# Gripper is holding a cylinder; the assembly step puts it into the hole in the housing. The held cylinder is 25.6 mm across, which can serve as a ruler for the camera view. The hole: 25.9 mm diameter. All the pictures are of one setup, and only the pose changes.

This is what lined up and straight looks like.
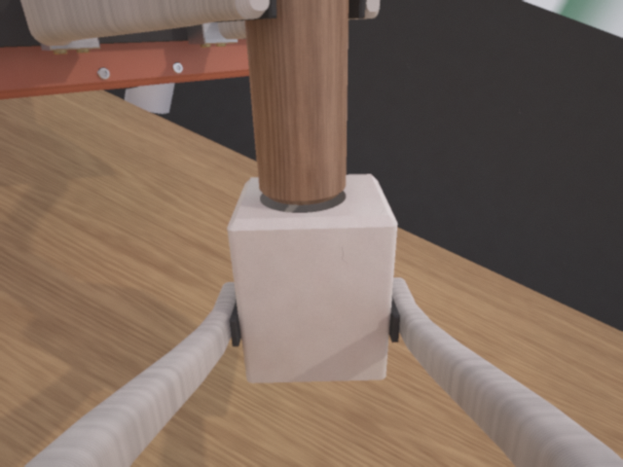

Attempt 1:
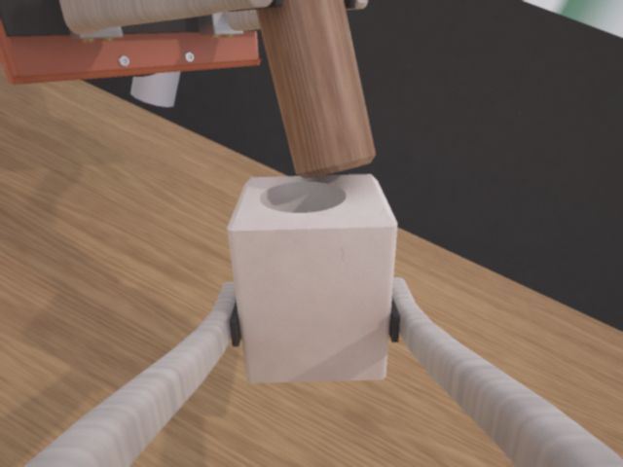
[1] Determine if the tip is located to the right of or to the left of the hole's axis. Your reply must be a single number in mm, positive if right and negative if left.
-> 10.5
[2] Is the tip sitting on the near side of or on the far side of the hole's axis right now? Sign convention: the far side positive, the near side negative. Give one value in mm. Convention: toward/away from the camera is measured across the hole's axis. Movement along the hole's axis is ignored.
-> 10.1
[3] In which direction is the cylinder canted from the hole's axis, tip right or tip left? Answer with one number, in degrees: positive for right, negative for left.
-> 12

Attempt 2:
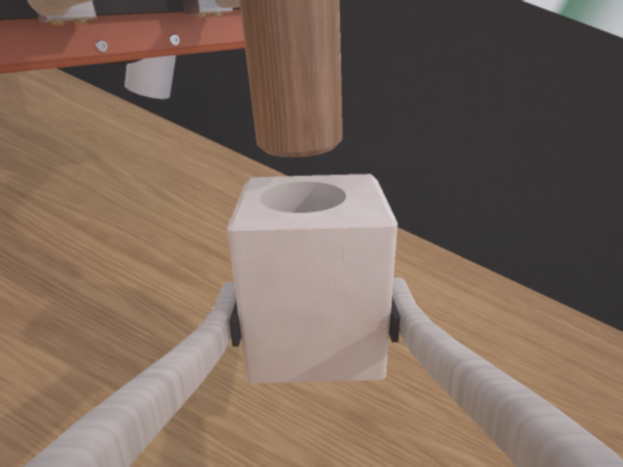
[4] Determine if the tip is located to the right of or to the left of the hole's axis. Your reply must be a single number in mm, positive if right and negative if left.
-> -0.3
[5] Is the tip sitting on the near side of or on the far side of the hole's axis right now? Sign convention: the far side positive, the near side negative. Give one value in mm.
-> 7.9
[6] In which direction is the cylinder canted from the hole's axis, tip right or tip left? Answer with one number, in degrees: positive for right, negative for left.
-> 2

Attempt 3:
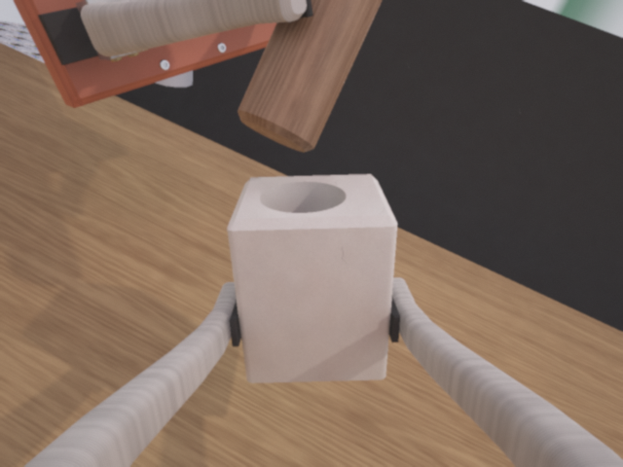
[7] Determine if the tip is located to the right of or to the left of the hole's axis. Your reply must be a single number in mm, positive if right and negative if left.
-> -8.0
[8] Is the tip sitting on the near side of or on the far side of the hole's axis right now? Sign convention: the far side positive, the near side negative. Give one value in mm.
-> 12.1
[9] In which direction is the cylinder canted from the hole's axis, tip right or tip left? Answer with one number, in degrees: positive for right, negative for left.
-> -28

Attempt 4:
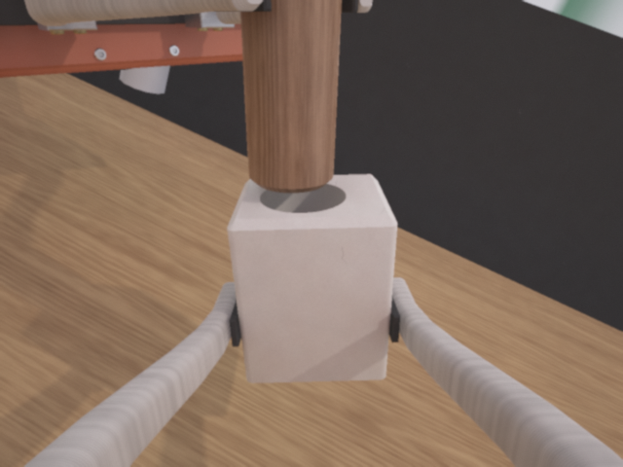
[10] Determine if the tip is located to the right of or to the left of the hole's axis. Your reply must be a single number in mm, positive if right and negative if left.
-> -3.3
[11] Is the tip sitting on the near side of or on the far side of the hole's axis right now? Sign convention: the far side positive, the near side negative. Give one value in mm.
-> 4.9
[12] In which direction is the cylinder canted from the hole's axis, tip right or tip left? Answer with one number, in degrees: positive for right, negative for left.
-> -3

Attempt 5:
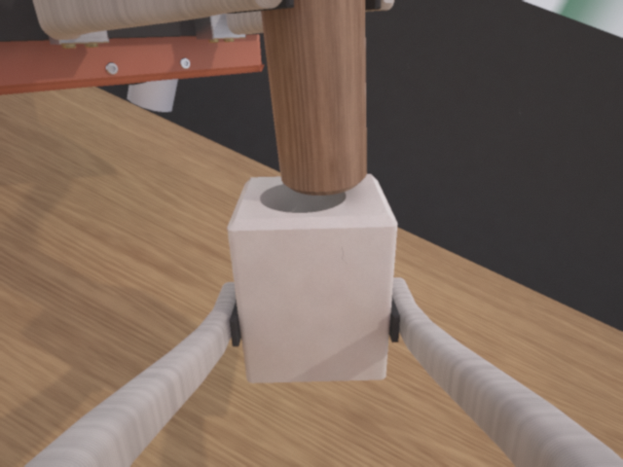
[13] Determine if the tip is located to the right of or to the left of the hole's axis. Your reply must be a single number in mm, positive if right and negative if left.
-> 6.4
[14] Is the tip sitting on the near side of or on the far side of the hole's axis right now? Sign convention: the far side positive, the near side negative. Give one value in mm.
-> 3.0
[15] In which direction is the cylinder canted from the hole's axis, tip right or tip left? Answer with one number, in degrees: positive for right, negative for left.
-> 3

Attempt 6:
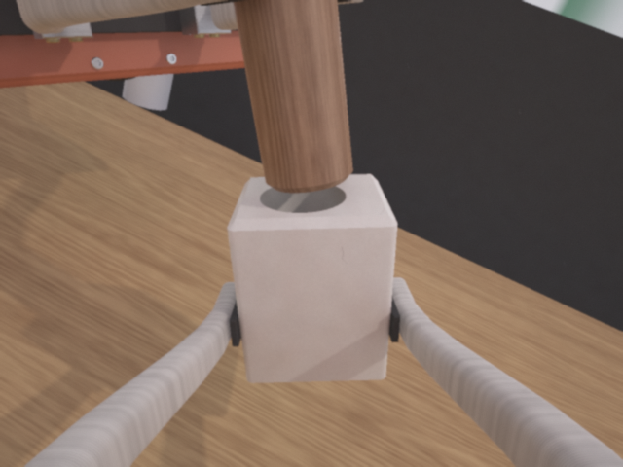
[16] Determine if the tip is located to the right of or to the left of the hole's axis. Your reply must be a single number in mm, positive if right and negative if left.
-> 2.2
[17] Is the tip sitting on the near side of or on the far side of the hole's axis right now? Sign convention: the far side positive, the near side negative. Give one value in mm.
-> -0.5
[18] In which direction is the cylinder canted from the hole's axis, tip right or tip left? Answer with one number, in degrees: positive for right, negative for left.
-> 6

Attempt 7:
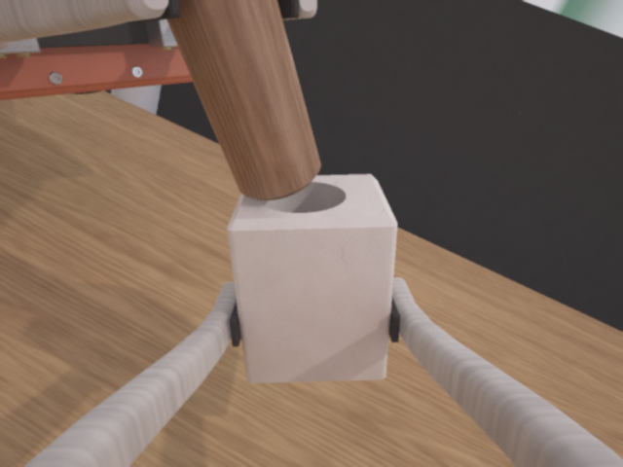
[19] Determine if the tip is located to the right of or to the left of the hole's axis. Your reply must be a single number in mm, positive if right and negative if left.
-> -6.4
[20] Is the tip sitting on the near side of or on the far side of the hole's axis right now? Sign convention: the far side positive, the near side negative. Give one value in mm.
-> 3.5
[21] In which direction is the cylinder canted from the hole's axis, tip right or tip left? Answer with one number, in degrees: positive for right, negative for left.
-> 13
